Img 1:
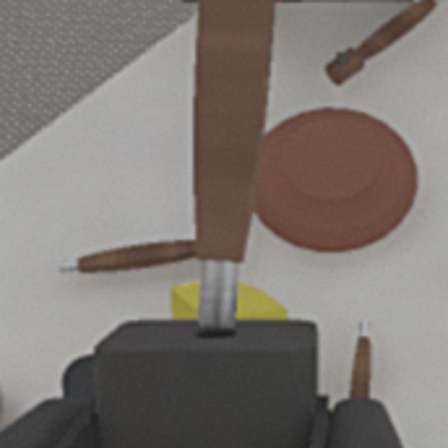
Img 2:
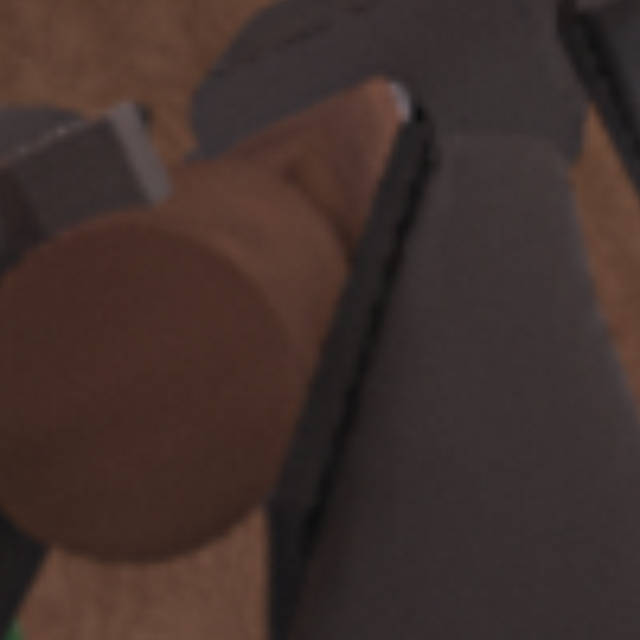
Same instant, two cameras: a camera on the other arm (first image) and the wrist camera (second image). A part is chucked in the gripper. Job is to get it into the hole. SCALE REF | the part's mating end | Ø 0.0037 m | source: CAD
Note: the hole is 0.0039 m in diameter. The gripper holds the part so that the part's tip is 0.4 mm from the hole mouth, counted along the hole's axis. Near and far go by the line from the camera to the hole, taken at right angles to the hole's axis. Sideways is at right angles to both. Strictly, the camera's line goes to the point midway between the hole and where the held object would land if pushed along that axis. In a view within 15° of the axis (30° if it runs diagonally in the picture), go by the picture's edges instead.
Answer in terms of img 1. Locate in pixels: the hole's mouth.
(215, 334)
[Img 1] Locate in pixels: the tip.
(216, 326)
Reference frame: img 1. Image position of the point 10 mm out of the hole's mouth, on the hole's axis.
(212, 230)
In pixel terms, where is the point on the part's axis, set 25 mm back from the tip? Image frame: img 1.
(233, 69)
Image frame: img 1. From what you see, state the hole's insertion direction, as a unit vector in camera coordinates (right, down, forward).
[0.00, 0.99, 0.16]
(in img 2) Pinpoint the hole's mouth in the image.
(397, 134)
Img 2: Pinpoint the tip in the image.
(381, 111)
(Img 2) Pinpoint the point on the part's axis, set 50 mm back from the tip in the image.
(215, 297)
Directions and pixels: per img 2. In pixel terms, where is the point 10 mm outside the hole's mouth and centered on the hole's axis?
(375, 189)
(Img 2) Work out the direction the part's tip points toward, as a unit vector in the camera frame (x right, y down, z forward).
[0.01, -0.02, 1.00]
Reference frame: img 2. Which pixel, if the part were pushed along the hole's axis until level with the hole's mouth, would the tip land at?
(381, 109)
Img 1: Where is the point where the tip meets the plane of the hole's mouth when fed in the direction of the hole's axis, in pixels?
(216, 330)
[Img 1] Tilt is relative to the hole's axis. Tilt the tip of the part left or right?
Right
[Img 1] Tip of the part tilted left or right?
Left
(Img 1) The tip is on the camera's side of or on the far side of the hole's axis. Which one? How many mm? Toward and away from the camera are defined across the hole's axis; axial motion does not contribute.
far side, 1.7 mm
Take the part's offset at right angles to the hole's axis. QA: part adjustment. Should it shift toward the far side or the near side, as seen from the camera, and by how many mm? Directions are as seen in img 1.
Near side, 1.7 mm
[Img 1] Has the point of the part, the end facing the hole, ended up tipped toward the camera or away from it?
Toward the camera
